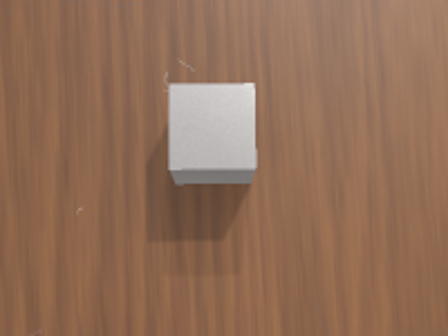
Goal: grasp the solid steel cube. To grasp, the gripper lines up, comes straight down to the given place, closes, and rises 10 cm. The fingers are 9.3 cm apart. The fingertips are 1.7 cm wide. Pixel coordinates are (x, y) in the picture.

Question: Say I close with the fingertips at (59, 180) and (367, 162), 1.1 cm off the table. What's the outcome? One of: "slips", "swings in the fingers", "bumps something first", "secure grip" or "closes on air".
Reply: secure grip
